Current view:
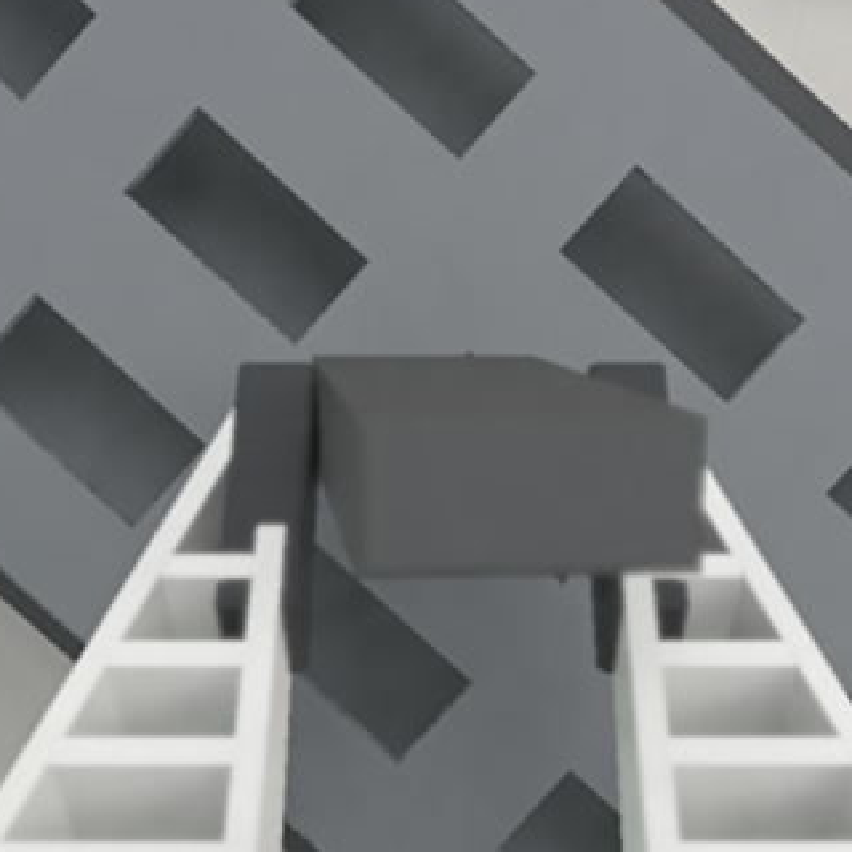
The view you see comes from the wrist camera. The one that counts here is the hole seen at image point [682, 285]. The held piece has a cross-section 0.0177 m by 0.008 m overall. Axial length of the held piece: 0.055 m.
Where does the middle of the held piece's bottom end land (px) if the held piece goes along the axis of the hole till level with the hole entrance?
(424, 402)
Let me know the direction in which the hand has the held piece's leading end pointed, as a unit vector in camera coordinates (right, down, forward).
[-0.12, -0.14, 0.98]
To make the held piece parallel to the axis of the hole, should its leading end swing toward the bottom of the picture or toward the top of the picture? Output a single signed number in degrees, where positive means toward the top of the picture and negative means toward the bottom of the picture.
-3
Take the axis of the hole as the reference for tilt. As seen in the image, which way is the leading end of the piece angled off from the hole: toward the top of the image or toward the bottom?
top
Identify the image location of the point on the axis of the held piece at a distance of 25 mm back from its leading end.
(459, 436)
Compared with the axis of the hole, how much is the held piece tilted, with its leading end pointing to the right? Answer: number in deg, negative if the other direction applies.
-8
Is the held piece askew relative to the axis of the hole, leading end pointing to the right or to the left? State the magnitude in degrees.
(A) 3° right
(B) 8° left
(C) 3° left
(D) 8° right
B
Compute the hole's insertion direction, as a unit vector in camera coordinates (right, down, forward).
[0.02, -0.09, 1.00]
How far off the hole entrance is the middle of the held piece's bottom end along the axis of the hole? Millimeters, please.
Can't tell exactly from nearly end-on: roughly 5 to 21 mm. A side view would settle it.
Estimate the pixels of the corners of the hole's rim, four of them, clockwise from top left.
(636, 164), (805, 319), (727, 404), (558, 250)
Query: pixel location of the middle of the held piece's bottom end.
(421, 404)
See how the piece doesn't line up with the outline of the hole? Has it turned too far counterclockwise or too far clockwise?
counterclockwise
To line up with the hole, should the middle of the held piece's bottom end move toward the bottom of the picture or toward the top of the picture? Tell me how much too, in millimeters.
up, 10 mm
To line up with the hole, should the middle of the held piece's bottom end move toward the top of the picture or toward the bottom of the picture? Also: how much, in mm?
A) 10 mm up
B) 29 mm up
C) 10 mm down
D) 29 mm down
A
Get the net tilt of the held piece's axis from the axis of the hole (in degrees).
9°
